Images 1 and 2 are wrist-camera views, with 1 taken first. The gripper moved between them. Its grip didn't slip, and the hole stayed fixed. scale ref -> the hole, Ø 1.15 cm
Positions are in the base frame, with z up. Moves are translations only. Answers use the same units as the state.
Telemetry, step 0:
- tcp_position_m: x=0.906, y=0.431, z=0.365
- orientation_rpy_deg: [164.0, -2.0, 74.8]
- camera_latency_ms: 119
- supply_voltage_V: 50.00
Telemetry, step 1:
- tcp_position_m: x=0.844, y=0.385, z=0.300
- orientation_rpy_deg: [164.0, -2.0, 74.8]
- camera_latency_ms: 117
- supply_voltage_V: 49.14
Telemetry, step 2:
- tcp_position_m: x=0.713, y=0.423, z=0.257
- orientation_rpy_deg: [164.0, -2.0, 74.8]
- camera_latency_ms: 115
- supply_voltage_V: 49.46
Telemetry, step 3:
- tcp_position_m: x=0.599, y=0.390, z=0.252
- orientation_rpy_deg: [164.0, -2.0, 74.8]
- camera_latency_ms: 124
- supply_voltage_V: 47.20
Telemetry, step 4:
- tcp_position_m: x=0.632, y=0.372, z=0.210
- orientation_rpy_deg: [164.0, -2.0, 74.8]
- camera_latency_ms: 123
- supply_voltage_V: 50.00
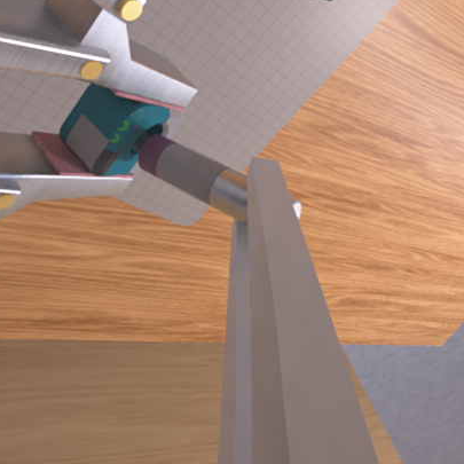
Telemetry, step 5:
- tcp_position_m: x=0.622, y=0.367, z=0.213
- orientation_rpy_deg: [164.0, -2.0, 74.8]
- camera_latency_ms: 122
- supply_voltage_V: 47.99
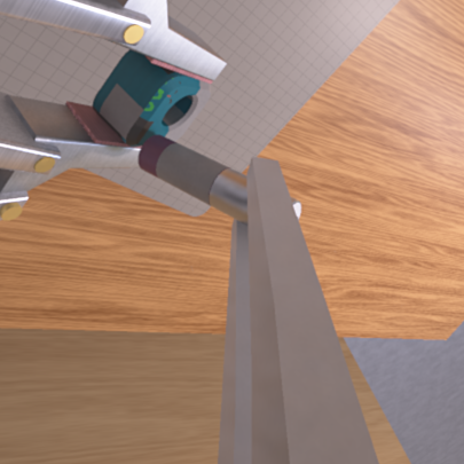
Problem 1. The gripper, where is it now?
x=0.622, y=0.367, z=0.213
